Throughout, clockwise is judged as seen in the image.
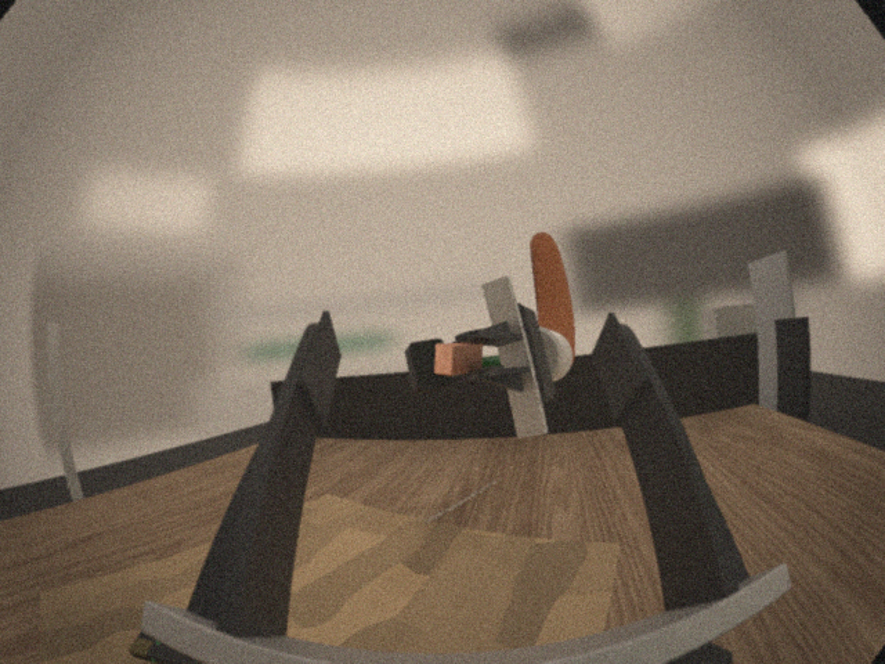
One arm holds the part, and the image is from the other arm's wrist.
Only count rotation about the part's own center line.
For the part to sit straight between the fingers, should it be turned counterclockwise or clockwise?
Counterclockwise
